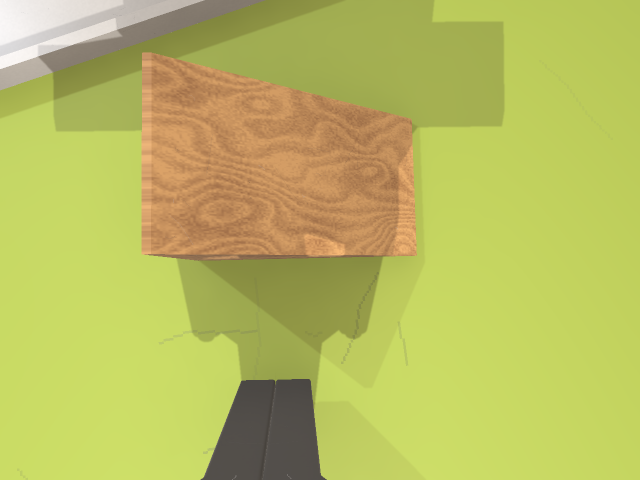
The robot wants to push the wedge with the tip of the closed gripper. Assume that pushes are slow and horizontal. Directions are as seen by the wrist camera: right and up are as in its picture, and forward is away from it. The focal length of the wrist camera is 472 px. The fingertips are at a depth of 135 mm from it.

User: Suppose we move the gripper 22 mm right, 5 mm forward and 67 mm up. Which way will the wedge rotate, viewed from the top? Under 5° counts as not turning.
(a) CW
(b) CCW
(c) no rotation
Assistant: b

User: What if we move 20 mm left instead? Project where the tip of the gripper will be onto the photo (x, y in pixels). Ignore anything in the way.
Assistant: [208, 416]

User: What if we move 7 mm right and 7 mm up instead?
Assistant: [300, 393]

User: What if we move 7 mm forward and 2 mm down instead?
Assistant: [278, 415]
